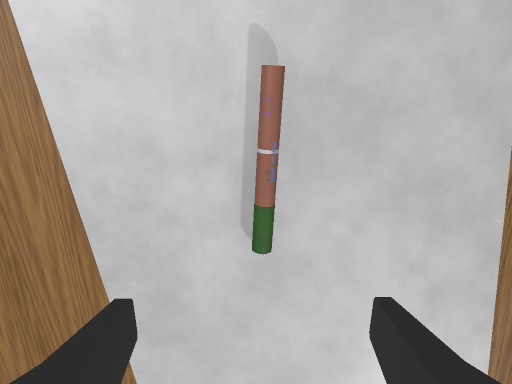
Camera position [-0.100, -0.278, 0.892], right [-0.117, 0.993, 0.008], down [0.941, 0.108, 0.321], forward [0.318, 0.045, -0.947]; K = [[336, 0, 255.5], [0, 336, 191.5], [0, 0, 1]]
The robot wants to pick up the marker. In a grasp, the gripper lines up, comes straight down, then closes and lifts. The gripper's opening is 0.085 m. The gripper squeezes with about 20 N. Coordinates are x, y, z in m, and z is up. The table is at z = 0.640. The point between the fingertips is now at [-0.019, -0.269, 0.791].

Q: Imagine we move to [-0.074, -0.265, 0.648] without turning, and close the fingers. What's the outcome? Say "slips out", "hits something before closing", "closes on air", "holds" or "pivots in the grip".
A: holds
